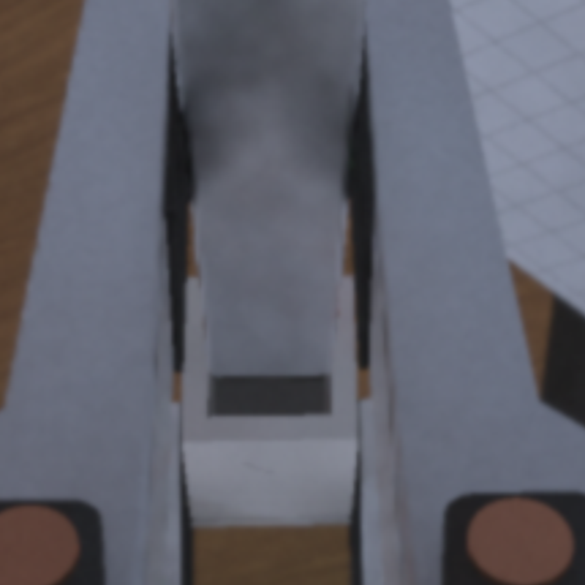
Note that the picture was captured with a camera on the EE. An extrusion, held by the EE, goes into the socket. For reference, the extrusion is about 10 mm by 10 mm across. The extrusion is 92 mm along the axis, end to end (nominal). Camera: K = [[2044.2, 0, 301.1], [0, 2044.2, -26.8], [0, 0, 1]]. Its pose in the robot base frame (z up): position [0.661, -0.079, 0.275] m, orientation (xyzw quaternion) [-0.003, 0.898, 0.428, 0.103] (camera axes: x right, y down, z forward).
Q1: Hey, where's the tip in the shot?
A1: (270, 314)

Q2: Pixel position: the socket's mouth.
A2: (269, 356)

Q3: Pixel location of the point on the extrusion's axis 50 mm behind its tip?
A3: (268, 56)

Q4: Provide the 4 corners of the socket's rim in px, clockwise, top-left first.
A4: (208, 300), (329, 298), (332, 415), (207, 417)

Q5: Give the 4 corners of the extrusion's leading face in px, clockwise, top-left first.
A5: (207, 255), (330, 254), (333, 374), (207, 376)

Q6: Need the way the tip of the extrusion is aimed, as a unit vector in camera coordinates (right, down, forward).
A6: [-0.01, 0.45, 0.89]

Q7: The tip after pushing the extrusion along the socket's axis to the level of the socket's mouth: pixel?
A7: (270, 357)

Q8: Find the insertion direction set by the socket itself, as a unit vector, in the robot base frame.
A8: [0.11, 0.99, -0.12]

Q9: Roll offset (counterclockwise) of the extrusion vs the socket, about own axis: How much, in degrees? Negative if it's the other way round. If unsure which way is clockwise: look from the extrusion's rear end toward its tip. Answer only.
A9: 0

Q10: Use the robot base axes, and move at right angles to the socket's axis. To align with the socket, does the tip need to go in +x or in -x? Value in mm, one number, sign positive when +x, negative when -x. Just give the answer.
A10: 0.1

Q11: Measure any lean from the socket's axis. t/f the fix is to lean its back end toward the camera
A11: false

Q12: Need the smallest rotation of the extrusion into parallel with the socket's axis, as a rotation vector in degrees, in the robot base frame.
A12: [5, 0, 1]
